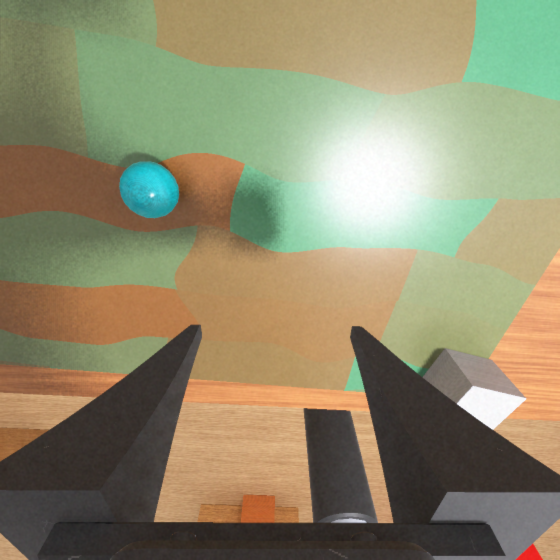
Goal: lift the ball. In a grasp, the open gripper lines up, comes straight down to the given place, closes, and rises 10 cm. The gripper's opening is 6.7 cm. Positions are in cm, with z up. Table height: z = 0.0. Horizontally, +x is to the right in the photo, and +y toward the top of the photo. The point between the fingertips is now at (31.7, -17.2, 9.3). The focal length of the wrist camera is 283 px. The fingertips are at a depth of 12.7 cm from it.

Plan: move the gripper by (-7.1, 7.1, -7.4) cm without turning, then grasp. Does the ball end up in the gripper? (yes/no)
no

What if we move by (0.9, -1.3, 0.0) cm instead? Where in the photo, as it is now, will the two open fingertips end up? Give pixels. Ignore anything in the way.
(225, 351) and (367, 352)

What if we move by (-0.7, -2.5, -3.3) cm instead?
(208, 328) and (321, 329)
